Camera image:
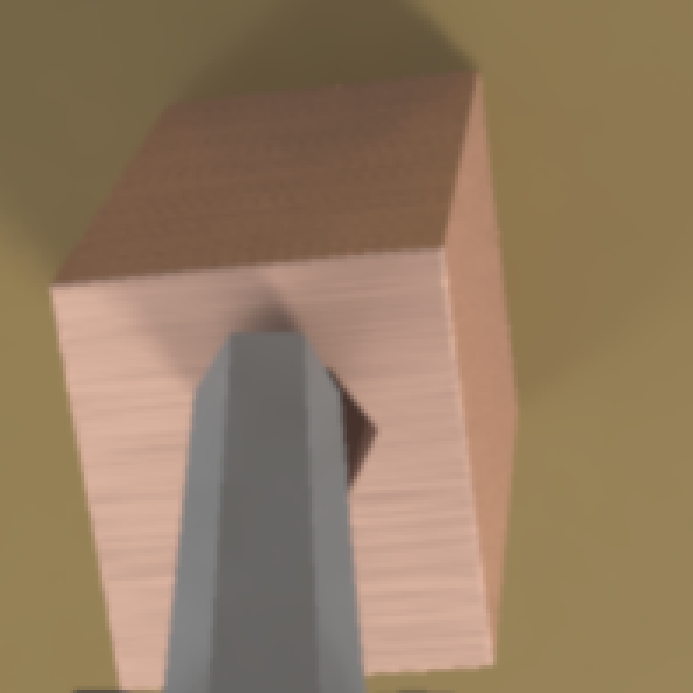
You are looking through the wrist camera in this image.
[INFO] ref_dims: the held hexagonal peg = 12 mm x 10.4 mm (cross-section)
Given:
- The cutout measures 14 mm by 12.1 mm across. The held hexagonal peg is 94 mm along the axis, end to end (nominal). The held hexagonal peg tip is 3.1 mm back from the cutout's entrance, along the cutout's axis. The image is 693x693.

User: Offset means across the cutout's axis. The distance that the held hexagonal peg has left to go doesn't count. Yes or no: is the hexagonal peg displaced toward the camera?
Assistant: Yes
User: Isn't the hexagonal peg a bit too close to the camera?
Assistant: Yes
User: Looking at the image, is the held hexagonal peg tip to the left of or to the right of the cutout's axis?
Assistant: left
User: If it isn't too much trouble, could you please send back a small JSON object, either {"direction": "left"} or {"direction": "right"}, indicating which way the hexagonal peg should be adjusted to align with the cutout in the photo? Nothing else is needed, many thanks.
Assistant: {"direction": "right"}
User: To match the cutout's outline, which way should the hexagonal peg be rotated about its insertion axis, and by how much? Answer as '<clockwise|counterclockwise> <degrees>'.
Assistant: counterclockwise 8
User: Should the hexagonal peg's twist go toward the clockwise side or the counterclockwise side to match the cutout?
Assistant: counterclockwise
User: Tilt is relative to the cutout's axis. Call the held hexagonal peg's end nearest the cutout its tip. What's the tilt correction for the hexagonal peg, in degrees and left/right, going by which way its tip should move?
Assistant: 6° right
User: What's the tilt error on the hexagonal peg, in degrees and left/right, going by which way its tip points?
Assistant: 6° left
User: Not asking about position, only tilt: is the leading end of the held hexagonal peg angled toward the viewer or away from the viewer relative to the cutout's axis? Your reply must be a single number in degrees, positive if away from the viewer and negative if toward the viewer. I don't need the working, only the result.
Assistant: +6
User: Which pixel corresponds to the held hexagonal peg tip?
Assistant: (266, 393)
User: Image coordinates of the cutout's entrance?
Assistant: (296, 437)
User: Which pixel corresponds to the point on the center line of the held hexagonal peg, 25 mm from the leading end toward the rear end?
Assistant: (265, 491)
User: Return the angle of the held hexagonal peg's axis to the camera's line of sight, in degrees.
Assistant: 17
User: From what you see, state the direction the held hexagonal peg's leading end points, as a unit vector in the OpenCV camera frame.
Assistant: [0.02, -0.28, 0.96]
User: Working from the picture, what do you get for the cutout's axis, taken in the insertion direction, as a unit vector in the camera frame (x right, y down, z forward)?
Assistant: [0.14, -0.35, 0.93]
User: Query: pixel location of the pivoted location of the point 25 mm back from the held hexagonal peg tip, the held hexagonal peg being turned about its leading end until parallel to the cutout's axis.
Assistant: (223, 514)
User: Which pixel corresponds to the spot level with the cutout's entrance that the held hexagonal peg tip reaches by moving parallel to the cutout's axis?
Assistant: (271, 379)
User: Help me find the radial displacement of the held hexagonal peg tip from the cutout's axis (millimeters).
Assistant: 5.5
